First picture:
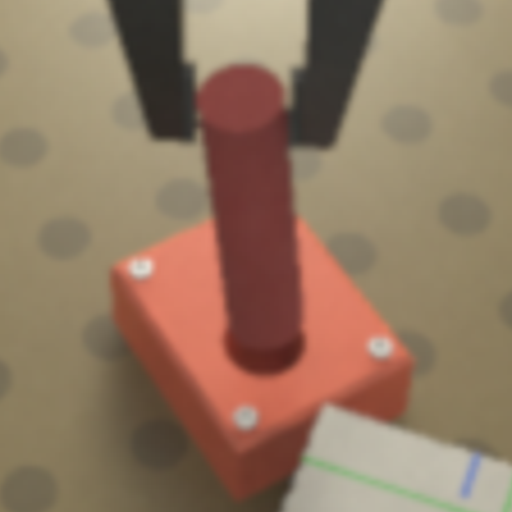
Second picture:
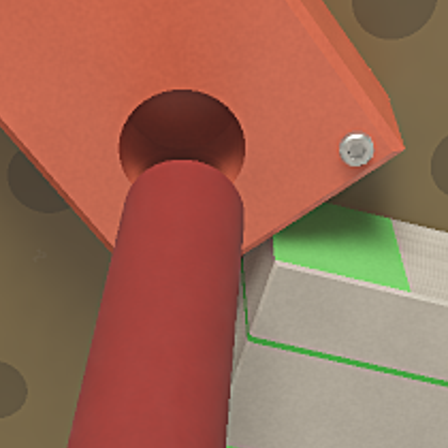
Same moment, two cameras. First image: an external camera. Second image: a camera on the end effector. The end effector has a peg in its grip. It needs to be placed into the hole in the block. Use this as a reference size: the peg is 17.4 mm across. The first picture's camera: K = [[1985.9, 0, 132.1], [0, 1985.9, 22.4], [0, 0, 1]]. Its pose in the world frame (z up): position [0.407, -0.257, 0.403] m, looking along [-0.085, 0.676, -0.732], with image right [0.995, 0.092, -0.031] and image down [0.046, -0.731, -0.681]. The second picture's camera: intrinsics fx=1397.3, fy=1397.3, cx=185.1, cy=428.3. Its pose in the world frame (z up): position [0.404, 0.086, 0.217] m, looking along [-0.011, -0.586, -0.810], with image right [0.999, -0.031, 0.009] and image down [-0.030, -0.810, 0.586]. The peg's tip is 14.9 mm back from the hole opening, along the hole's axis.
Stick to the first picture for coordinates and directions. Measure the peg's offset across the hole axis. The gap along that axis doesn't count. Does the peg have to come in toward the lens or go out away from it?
out
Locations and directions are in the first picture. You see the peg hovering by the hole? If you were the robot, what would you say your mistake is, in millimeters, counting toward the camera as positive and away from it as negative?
+3 mm
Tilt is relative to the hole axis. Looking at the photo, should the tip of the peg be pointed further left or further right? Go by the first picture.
It should be pointed further left.
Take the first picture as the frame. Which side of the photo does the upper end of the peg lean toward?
The left.
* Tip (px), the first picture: [265, 316]
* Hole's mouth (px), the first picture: [264, 341]
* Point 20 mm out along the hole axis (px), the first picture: [266, 290]
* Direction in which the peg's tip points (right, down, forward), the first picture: [0.11, 0.68, 0.73]
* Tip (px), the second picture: [183, 215]
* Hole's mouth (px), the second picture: [182, 149]
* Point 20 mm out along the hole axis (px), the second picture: [183, 211]
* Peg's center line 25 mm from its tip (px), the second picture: [169, 306]
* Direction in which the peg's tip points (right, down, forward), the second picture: [0.07, -0.59, 0.80]
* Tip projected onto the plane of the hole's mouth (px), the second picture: [183, 169]
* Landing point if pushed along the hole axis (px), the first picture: [264, 353]
